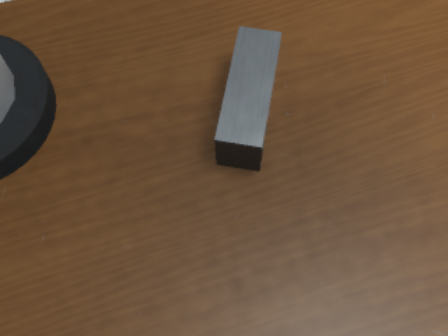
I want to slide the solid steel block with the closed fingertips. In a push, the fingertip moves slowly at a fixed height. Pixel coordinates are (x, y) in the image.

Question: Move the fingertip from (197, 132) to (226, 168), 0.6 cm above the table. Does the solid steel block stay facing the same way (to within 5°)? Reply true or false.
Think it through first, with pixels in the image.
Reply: In the image, it goes mostly down.
The center of mass is at (249, 97). Projected to the push's height, it's at (248, 106).
The push's line passes left of the center of mass.
Pushing down, left of the center of mass, turns it counterclockwise.
Answer: false
